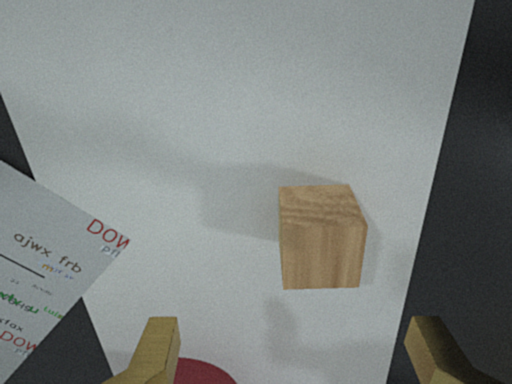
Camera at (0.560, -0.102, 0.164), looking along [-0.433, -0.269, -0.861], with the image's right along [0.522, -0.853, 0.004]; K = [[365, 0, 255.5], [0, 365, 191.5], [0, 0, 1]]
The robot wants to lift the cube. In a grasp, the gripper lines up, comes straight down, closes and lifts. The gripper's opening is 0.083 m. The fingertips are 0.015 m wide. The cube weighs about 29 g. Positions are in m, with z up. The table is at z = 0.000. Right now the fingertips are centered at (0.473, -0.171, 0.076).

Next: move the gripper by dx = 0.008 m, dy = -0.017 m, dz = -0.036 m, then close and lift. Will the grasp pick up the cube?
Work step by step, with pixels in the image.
Open fingertips: (236, 267) and (420, 266)
Their height above the table: 0.040 m
Way in: clear.
Between the pads: nothing. They close 0.003 m short of it.
Answer: No

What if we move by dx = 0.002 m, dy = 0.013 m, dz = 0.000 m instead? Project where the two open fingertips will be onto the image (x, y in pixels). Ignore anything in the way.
(147, 313) and (383, 313)

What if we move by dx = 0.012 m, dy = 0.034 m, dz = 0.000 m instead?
(98, 272) and (355, 272)
